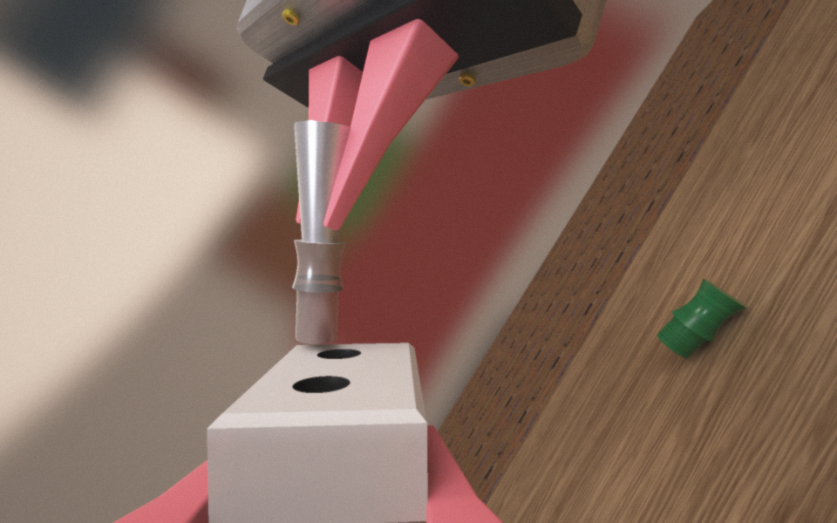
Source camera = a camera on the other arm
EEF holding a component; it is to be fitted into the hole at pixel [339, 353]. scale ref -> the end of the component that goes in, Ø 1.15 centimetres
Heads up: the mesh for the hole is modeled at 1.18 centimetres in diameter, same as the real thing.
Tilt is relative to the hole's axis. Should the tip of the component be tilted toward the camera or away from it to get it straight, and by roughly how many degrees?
Toward the camera, 6°
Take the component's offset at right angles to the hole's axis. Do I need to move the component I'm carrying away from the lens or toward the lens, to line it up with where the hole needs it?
I need to move it toward the lens.
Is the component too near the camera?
No
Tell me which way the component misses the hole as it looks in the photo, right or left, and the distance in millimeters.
Left, 6.2 millimeters
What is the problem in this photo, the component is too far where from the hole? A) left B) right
A
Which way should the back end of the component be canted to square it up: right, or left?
It should be canted left.
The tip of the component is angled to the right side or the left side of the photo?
It is angled to the left side.
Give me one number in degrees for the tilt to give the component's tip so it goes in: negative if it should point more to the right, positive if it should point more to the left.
-3°
